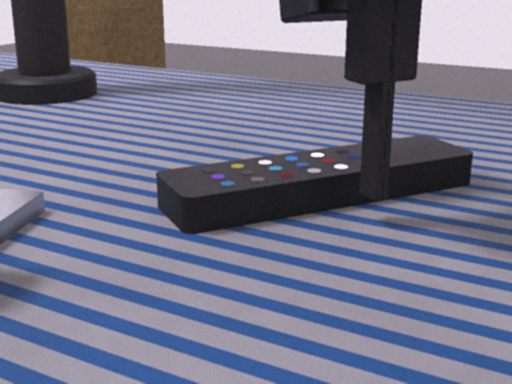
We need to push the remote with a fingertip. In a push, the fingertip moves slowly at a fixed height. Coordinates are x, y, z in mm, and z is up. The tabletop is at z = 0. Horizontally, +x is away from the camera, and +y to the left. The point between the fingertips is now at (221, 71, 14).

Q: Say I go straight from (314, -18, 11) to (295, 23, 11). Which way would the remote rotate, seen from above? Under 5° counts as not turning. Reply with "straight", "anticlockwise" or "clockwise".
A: straight
